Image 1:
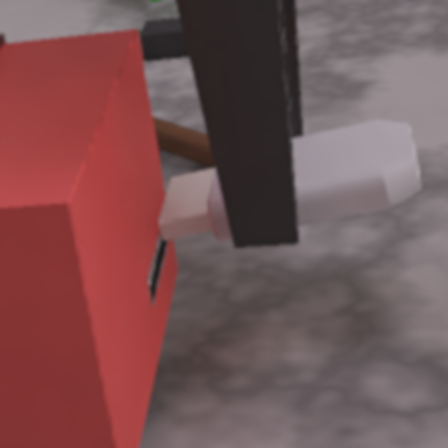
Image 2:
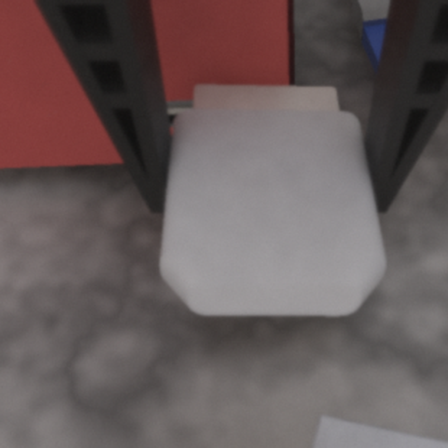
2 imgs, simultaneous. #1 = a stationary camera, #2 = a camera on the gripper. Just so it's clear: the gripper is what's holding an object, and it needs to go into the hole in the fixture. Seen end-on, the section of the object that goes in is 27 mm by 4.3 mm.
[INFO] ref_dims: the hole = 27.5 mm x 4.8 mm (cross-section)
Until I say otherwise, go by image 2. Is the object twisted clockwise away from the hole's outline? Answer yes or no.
Yes
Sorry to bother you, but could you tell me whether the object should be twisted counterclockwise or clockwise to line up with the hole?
Counterclockwise
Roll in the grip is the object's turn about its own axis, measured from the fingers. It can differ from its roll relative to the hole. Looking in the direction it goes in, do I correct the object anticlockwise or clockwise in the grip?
anticlockwise
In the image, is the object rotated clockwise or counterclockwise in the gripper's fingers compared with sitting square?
clockwise
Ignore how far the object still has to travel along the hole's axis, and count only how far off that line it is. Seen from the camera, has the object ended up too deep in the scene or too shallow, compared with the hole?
Too shallow
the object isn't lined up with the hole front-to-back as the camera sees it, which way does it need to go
back, away from the camera
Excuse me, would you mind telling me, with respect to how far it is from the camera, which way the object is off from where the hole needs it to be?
Too near the camera
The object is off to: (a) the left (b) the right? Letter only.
b
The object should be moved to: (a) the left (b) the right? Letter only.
a
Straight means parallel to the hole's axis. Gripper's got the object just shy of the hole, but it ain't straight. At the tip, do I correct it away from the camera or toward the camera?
Toward
